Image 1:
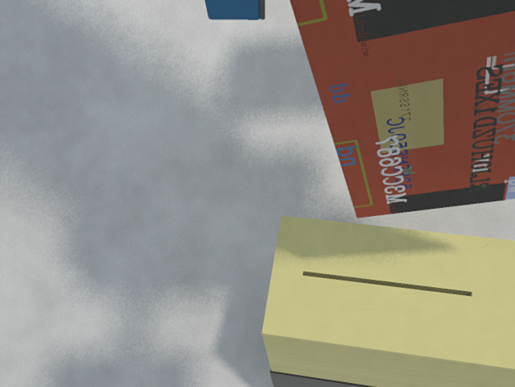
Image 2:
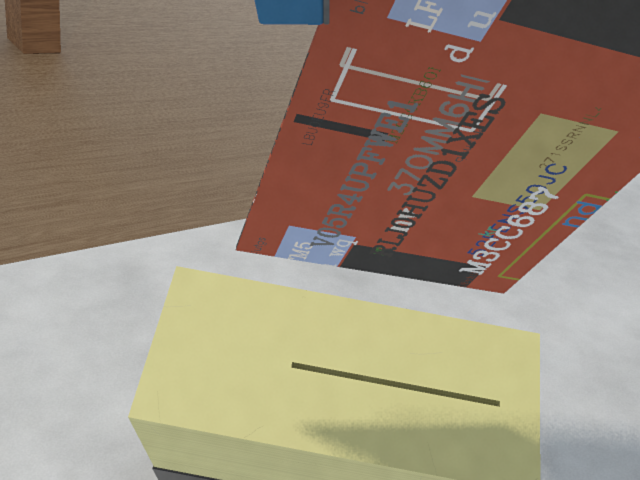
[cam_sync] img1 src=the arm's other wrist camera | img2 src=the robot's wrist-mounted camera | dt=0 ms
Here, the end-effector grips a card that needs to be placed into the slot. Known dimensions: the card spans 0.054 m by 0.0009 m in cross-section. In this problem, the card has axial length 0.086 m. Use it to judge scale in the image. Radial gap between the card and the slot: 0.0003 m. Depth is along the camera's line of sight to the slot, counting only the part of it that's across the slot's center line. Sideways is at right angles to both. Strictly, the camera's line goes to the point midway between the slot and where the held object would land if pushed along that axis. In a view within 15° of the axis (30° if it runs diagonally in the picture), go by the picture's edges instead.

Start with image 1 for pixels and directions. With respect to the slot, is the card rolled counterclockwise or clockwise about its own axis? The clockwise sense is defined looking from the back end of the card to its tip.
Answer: counterclockwise
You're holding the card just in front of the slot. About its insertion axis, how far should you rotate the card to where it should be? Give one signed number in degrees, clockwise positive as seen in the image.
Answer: +9°
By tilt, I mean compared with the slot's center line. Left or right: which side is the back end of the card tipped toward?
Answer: Left
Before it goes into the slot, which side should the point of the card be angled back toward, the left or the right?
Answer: It should be angled back toward the left.
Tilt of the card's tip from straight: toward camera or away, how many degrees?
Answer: Away, 6°
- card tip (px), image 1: (469, 203)
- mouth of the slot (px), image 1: (385, 283)
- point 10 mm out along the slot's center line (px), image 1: (389, 271)
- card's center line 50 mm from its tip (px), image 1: (479, 61)
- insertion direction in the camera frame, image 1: [0.08, 0.51, 0.86]
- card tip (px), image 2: (375, 271)
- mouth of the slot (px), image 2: (395, 384)
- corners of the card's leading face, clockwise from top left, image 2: (243, 248), (496, 289), (497, 293), (242, 252)
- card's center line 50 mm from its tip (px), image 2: (509, 91)
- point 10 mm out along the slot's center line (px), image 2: (402, 370)
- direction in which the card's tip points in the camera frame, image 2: [-0.29, 0.51, 0.81]
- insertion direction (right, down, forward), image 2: [-0.08, 0.52, 0.85]
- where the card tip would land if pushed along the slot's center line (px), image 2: (343, 375)
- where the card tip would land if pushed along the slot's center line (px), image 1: (427, 288)
